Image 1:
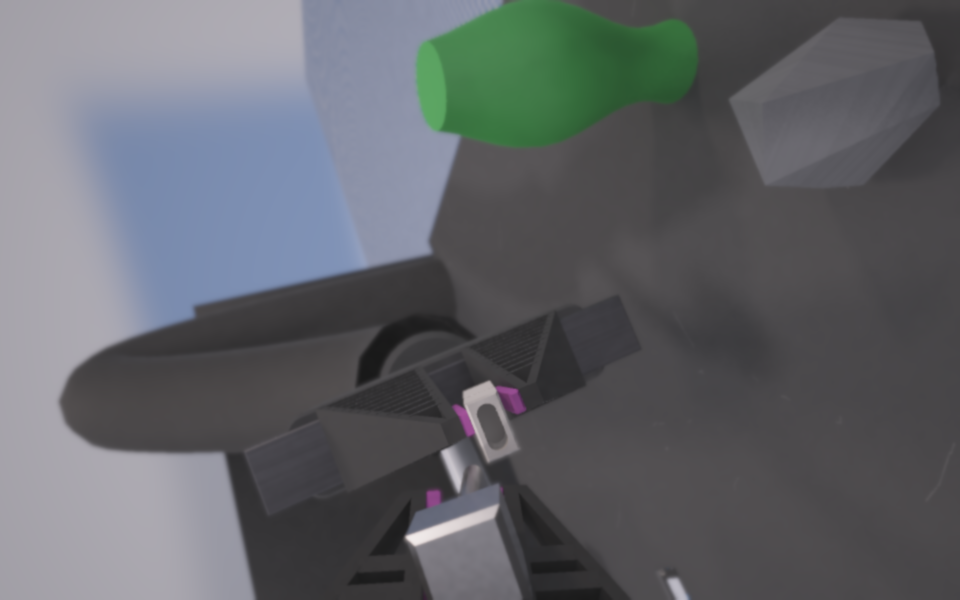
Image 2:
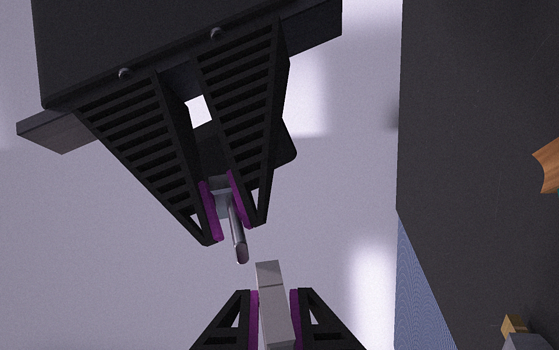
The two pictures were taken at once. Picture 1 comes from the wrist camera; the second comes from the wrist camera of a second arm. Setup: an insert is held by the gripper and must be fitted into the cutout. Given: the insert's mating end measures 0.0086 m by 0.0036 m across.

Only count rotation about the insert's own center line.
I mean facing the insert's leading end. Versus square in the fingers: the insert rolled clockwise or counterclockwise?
clockwise
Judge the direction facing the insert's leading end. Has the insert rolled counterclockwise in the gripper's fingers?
no
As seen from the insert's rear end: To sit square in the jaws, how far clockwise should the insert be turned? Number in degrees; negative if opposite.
17
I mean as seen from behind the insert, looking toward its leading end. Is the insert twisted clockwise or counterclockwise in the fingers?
counterclockwise
